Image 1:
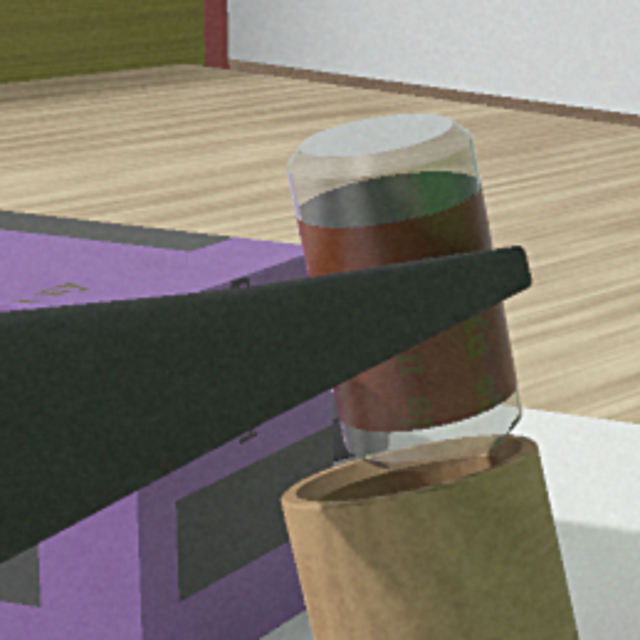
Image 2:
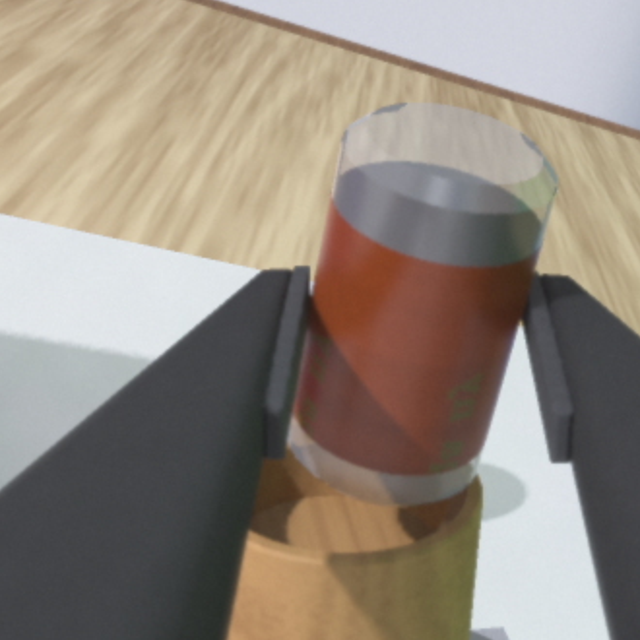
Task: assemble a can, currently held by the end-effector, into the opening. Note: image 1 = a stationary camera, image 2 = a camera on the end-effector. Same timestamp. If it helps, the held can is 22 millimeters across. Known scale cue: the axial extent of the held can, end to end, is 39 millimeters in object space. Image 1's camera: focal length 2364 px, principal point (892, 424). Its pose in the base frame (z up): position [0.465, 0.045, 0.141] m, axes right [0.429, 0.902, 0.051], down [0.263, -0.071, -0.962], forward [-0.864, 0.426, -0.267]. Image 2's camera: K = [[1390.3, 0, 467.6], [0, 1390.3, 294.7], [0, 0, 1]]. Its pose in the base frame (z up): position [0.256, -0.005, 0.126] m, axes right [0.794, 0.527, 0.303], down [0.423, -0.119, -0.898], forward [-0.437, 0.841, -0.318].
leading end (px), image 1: (437, 441)
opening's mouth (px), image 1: (410, 468)
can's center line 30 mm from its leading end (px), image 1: (391, 209)
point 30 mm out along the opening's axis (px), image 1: (356, 232)
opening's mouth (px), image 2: (341, 481)
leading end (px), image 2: (380, 454)
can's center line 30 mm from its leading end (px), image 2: (435, 222)
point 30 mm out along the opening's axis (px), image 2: (354, 231)
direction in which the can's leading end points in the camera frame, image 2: [-0.22, 0.85, 0.49]
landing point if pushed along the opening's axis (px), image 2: (378, 477)
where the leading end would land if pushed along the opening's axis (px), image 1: (442, 464)

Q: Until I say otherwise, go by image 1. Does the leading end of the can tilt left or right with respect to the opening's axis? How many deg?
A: left, 1°

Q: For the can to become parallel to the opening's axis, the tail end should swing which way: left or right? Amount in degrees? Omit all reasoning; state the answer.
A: left, 1°

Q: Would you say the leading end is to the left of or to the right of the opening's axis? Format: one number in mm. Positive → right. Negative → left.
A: 4.0

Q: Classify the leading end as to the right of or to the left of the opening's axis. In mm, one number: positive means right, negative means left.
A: 4.0

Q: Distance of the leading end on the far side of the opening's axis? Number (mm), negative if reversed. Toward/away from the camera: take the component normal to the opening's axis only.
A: -1.9

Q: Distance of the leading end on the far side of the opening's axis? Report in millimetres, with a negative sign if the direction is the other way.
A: -1.9

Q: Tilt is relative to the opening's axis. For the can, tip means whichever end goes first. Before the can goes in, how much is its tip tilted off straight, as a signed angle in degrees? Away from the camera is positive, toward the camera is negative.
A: +11°
